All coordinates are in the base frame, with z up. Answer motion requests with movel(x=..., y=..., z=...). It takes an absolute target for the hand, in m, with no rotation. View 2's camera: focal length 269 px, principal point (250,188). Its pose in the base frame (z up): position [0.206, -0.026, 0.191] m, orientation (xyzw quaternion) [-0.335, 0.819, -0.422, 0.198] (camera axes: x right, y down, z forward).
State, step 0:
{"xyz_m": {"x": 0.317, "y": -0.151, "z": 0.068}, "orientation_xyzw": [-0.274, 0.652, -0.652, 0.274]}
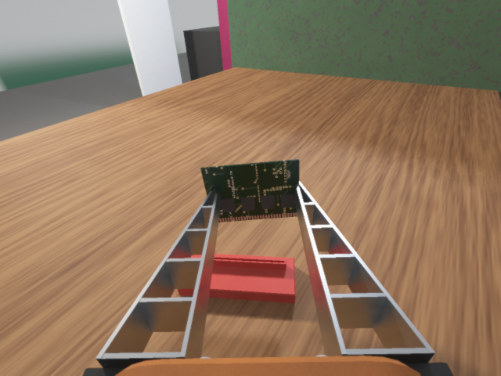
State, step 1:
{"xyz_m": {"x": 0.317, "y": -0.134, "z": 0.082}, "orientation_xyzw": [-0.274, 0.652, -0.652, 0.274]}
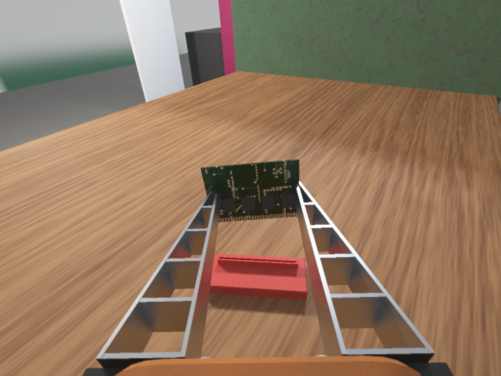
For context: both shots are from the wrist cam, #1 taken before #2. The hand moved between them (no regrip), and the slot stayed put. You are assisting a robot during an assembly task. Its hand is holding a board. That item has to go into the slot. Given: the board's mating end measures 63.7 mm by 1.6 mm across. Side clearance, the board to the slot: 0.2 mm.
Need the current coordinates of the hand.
{"x": 0.317, "y": -0.134, "z": 0.082}
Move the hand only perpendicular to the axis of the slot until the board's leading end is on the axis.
movel(x=0.316, y=-0.133, z=0.082)
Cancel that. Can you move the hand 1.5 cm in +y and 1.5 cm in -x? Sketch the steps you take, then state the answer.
Now at {"x": 0.317, "y": -0.134, "z": 0.082}
Move by {"x": -0.015, "y": 0.015, "z": 0.000}
x: 0.317 - 0.015 = 0.302
y: -0.134 + 0.015 = -0.119
z: 0.082 + 0.000 = 0.082
Final answer: movel(x=0.302, y=-0.119, z=0.082)
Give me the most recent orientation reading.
[-0.274, 0.652, -0.652, 0.274]
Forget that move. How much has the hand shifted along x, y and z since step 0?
{"x": 0.000, "y": 0.017, "z": 0.014}
